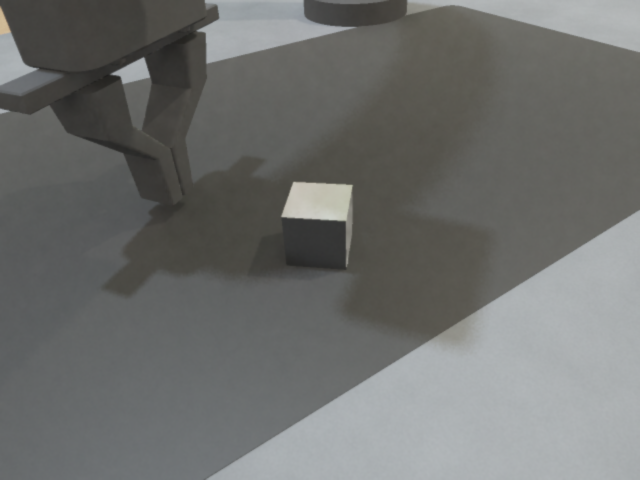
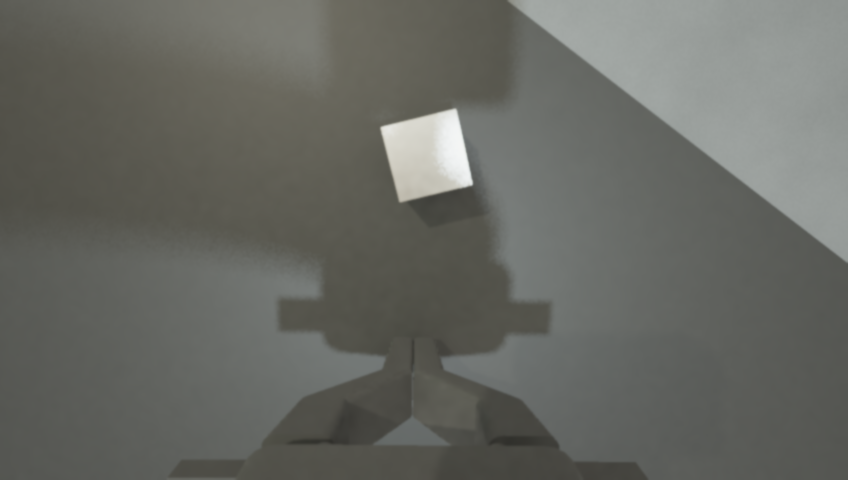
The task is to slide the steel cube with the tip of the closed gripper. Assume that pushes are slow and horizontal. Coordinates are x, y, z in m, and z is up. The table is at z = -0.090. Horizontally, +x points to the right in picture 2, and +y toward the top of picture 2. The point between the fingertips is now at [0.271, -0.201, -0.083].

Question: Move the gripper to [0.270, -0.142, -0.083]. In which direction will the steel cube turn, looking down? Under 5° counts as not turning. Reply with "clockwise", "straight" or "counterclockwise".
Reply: clockwise

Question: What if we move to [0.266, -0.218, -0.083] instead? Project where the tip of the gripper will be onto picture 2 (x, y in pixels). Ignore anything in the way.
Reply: [399, 403]
